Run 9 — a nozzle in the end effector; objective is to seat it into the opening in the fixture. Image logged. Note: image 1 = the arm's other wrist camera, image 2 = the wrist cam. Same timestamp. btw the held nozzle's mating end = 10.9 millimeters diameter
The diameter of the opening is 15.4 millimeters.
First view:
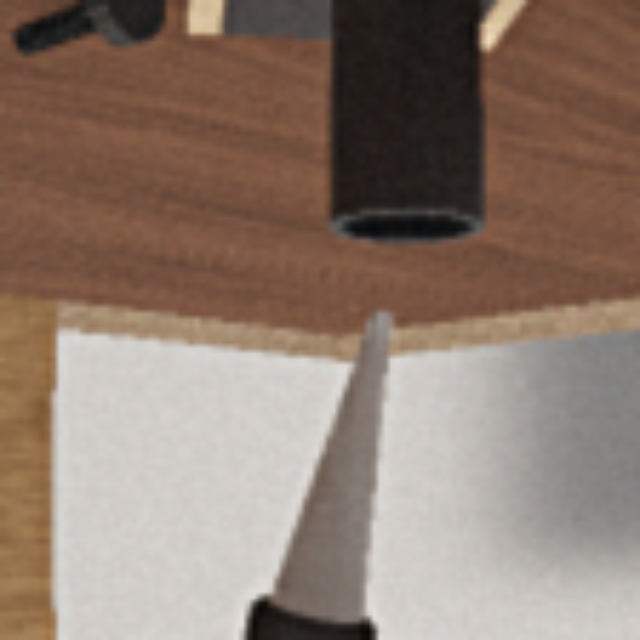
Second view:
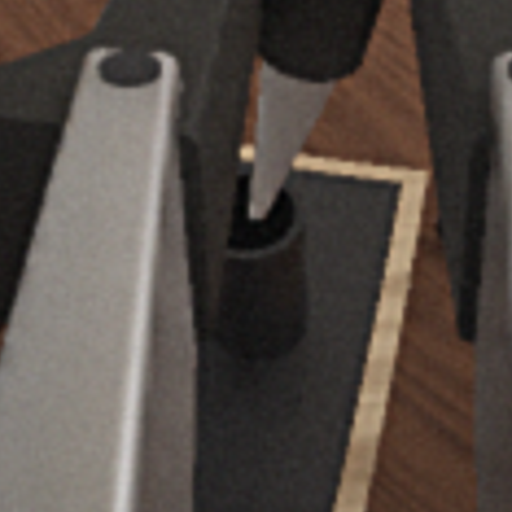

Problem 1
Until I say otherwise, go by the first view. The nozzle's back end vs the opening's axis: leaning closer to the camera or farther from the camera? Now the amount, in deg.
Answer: farther, 7°
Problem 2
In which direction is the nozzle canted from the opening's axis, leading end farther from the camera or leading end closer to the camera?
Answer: closer
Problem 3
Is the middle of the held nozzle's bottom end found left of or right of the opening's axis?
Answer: left
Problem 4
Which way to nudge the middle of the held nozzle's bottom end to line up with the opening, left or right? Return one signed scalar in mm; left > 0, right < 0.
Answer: -2.8
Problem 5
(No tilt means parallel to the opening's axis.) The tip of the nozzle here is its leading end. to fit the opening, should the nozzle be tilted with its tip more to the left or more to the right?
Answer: left
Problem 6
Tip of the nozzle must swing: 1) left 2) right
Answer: 1
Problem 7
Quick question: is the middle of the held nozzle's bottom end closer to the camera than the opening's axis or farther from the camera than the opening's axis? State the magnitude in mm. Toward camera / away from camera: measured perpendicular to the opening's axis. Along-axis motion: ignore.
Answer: closer, 8.0 mm
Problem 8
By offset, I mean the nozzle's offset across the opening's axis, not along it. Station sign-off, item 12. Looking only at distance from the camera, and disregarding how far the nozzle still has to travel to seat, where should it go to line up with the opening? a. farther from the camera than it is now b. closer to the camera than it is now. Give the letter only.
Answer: a
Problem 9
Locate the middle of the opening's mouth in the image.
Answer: (407, 227)
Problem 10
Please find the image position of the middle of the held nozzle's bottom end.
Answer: (383, 312)
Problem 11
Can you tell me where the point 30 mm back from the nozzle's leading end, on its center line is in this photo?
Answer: (323, 575)
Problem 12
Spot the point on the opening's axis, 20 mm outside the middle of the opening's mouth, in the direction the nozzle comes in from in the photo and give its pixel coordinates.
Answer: (408, 397)
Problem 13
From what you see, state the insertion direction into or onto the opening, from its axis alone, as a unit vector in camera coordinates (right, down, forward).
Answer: [0.00, -1.00, -0.02]
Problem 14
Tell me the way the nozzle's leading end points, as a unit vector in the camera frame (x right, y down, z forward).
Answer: [0.22, -0.97, -0.13]
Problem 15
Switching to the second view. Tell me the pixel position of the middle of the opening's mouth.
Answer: (246, 212)
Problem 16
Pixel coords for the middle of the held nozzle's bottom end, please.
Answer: (257, 214)
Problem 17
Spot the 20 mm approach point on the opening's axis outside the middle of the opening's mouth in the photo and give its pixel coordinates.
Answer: (238, 138)
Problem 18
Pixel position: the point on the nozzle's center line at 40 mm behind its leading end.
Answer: (316, 14)
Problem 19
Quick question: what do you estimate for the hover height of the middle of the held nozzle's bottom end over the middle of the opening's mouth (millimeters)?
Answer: 11.3 mm
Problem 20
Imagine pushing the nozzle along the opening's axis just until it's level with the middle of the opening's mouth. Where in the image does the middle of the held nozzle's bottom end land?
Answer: (261, 253)
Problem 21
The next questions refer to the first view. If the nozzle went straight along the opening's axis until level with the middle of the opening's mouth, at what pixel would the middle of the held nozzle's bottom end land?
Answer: (383, 212)
